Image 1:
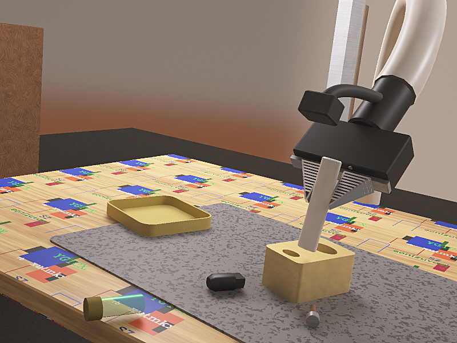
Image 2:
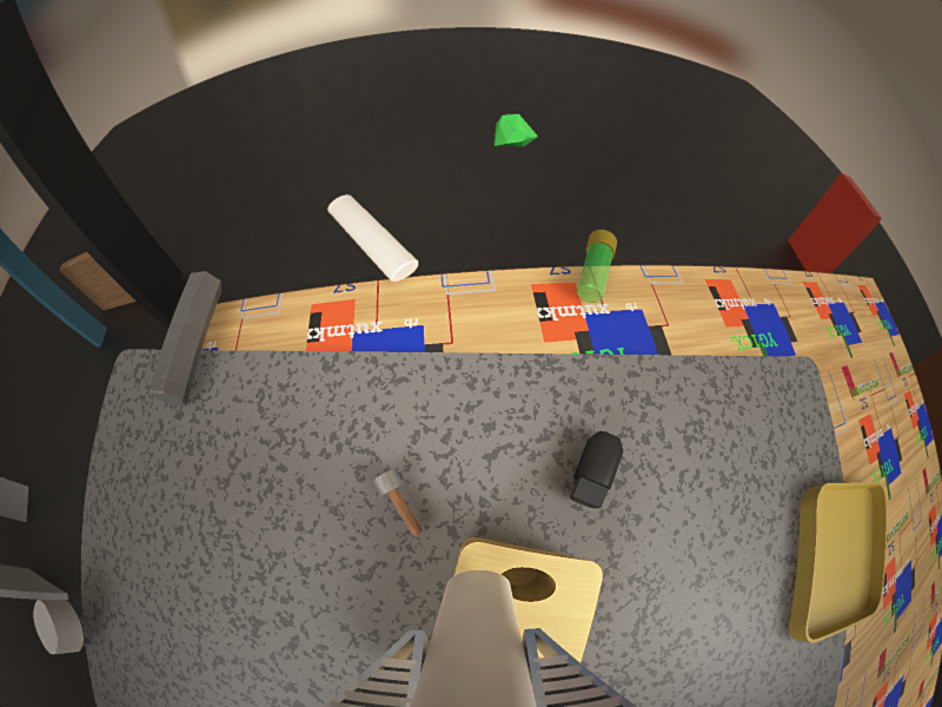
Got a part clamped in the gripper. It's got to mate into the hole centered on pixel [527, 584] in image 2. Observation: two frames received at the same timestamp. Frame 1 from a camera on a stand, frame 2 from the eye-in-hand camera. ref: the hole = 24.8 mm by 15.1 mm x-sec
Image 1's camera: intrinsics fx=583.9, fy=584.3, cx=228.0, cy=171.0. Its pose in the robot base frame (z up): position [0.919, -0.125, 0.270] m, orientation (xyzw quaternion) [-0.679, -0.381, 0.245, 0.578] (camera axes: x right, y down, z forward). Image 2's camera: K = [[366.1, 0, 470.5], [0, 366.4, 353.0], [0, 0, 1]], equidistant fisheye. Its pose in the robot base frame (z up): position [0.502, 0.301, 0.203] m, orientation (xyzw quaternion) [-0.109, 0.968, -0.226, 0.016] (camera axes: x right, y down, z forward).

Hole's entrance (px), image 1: [291, 253]
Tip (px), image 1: [306, 248]
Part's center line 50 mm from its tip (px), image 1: [318, 205]
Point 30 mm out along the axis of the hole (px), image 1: [294, 227]
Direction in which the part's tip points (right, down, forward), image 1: [-0.26, 0.96, 0.10]
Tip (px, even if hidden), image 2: [478, 585]
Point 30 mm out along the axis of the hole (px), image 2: [541, 598]
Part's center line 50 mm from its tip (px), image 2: [475, 649]
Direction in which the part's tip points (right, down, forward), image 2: [0.03, 0.27, 0.96]
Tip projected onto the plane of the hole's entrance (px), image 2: [477, 580]
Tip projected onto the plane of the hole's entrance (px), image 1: [304, 259]
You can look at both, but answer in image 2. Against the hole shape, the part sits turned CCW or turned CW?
CCW
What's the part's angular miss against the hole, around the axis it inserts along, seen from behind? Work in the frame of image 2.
15 degrees counterclockwise
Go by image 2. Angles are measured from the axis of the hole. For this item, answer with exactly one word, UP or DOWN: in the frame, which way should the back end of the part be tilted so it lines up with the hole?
UP
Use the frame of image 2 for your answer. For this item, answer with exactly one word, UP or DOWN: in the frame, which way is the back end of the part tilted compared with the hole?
DOWN
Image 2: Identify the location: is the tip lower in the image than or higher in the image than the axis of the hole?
Higher
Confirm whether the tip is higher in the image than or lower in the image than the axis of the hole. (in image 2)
Higher
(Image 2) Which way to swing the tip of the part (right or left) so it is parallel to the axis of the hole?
Left
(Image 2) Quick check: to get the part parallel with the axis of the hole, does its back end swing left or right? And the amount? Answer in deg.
Right, 3°
